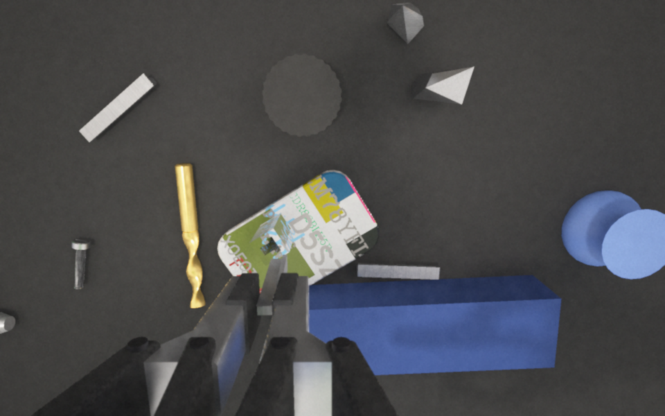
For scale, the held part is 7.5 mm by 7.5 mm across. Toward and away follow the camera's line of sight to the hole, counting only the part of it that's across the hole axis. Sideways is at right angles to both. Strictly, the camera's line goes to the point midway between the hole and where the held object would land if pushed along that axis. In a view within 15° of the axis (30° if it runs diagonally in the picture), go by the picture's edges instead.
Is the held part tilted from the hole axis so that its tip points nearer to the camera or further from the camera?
Further
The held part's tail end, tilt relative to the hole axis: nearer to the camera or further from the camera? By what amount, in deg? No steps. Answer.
3 deg nearer
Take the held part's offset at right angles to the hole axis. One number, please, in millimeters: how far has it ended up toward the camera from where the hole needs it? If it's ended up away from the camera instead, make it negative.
-1.1 mm
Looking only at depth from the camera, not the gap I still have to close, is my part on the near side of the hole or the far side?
It's on the far side.
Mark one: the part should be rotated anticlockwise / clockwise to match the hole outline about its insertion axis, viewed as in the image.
anticlockwise
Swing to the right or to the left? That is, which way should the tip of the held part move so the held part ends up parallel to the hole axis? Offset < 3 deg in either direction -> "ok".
ok
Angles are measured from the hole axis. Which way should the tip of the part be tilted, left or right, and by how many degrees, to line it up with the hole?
Right, 2 degrees
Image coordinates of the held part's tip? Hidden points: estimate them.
(279, 262)
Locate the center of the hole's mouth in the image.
(269, 247)
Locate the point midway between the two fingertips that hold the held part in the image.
(270, 296)
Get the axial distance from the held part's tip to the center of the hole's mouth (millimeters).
9.7
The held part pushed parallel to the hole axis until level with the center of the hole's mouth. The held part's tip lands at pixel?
(281, 254)
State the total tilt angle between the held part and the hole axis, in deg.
3
